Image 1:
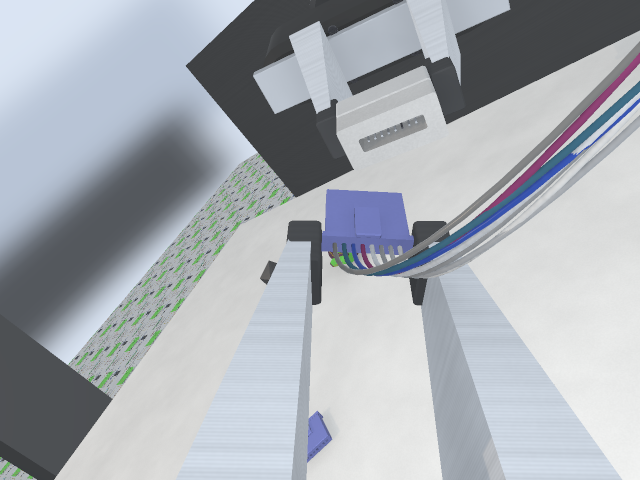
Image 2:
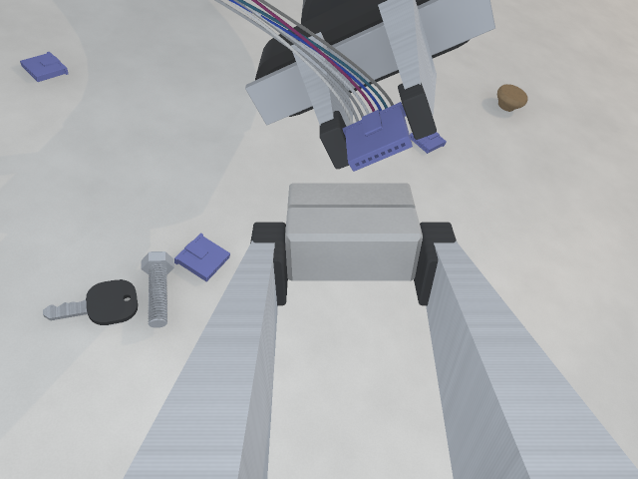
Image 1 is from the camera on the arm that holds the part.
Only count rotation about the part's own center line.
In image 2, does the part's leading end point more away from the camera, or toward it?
toward

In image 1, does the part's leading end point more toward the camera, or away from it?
away

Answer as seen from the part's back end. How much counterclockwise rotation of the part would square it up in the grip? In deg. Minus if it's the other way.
+3.3
